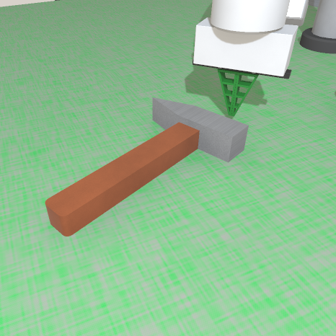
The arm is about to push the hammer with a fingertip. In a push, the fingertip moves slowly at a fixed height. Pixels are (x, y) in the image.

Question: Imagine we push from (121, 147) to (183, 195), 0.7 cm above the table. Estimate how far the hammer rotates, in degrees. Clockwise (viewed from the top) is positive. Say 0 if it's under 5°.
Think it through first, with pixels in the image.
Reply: In the image, it goes mostly right.
The center of mass is at (194, 131). Projected to the push's height, it's at (194, 137).
The push's line passes below the center of mass.
Pushing right, below the center of mass, turns it counterclockwise.
Answer: -42
